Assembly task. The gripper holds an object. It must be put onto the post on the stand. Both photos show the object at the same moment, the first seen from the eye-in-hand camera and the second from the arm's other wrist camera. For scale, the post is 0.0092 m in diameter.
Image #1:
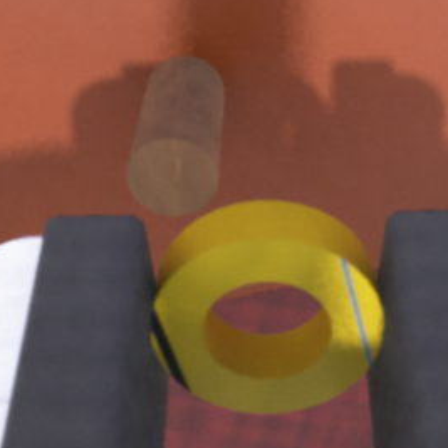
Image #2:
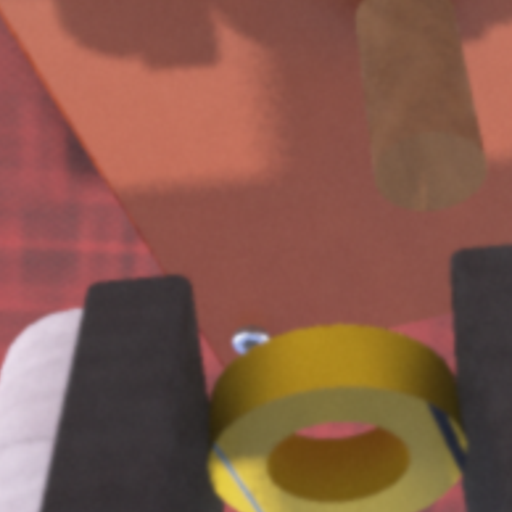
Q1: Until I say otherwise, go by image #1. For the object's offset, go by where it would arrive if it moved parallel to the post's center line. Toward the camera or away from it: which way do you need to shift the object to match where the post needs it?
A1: Away
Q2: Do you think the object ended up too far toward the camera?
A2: Yes
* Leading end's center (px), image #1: [266, 288]
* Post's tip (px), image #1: [172, 178]
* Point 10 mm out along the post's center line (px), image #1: [163, 237]
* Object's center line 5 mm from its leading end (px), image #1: [267, 331]
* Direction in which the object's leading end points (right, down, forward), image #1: [-0.01, -0.53, 0.85]
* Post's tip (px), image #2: [430, 172]
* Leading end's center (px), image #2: [333, 398]
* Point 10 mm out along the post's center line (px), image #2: [447, 269]
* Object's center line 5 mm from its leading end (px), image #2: [338, 462]
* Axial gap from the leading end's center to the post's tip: 19 mm
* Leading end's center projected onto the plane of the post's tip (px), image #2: [318, 195]
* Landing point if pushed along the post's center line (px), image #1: [264, 164]
